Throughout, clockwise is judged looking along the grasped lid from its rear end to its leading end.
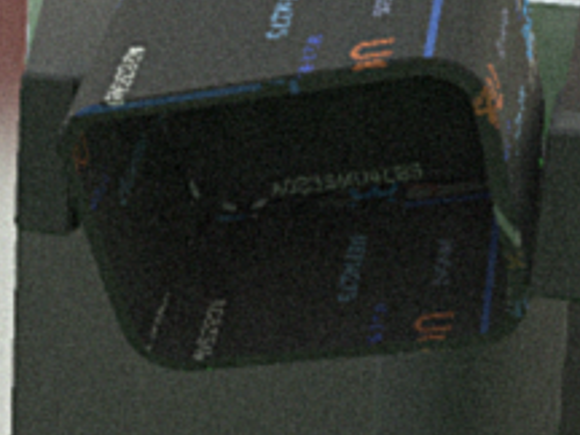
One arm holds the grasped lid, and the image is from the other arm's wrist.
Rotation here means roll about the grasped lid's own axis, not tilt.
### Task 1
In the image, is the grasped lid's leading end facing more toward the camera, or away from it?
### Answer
Toward
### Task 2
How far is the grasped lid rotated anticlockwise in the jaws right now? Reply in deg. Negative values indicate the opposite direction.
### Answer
-14
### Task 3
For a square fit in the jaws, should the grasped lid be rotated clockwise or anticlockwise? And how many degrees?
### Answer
Anticlockwise, 14°
